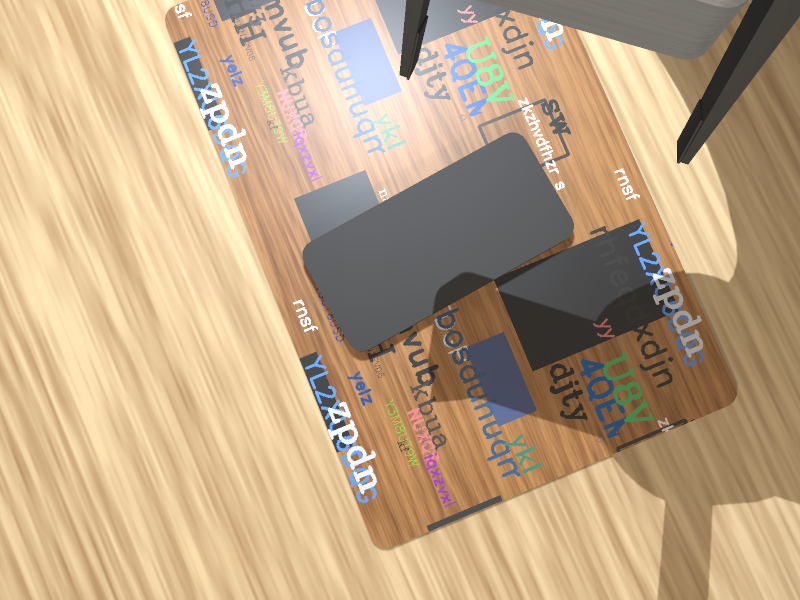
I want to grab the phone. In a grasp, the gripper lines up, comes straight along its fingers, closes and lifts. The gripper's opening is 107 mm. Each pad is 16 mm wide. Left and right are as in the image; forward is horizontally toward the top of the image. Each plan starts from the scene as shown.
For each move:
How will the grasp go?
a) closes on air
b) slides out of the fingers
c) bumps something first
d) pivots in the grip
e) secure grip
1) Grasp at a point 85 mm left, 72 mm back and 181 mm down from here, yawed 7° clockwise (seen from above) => b
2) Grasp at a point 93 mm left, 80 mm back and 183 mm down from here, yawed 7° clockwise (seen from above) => b
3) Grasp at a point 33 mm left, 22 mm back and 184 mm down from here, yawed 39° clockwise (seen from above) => e
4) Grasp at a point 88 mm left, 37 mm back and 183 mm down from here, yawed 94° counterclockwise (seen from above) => b
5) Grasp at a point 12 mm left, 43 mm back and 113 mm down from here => a
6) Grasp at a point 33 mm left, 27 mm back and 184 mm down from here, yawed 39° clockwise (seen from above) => e
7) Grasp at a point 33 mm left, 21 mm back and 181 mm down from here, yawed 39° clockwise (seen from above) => e
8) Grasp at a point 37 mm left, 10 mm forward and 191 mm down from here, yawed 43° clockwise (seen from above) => c
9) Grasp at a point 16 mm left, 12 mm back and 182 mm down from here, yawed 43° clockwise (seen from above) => e
